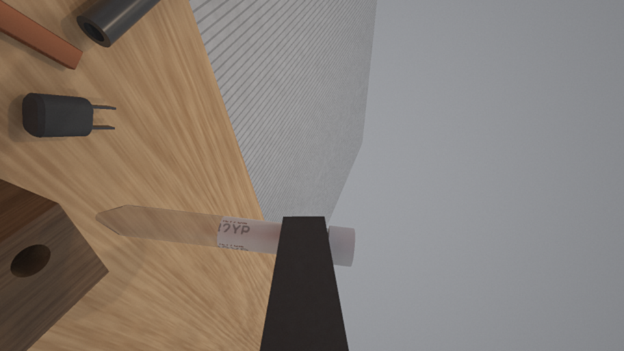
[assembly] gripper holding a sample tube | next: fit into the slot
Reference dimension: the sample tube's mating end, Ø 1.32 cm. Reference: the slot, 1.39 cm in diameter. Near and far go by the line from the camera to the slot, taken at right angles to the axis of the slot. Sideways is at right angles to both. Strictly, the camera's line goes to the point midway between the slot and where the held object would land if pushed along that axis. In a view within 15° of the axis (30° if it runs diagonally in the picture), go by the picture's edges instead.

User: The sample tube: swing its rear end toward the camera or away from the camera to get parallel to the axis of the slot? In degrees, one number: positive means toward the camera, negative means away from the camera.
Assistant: +8
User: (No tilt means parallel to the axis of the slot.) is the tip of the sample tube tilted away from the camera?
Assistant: no
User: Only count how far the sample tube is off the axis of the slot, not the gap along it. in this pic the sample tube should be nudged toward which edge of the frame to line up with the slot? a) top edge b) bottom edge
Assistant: b
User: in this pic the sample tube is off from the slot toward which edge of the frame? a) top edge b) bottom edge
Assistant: a
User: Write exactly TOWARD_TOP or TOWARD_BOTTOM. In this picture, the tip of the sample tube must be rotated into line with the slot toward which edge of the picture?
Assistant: TOWARD_TOP
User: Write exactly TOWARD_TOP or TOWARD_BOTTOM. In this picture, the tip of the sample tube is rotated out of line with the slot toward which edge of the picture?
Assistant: TOWARD_BOTTOM
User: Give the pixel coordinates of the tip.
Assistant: (98, 216)
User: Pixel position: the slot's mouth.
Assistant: (31, 260)
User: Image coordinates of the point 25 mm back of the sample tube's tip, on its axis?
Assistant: (155, 223)
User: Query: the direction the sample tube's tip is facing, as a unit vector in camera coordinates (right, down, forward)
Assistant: [-0.99, -0.11, 0.02]
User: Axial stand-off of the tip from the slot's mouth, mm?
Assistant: 15 mm
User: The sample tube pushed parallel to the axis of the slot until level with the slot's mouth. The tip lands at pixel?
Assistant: (73, 206)
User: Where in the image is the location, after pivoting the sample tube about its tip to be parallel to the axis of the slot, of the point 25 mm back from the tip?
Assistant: (142, 235)
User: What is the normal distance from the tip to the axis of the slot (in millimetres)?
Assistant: 25
